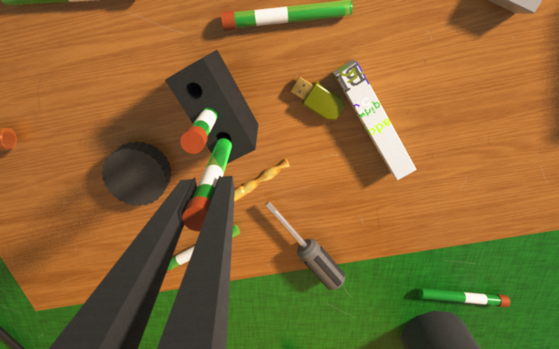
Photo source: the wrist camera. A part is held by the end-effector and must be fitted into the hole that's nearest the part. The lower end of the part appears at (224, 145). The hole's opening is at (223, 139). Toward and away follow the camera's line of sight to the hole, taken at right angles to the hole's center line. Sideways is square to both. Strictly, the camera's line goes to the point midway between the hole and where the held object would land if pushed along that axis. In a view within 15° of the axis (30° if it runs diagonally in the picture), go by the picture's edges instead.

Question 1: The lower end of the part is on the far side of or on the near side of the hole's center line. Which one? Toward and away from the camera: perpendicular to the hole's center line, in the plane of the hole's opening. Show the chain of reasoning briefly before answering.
Leading end at (224, 145), hole at (223, 139)
Gap along the axis ≈ 1.1 mm
Pushed straight in, it lands at (224, 144)
Its miss has a component of 4.3 px to the far side
Scale that way ≈ 1.52 px/mm
Offset = 4.3 / 1.52 = 2.8 mm
So: far side
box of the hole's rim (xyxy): [215, 131, 231, 147]
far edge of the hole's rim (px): (220, 146)
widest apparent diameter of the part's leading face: 14 px
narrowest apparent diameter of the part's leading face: 13 px
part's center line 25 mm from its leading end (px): (218, 160)
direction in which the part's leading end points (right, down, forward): [-0.01, -0.42, 0.91]
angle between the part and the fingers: 0 deg
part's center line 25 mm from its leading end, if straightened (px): (218, 160)
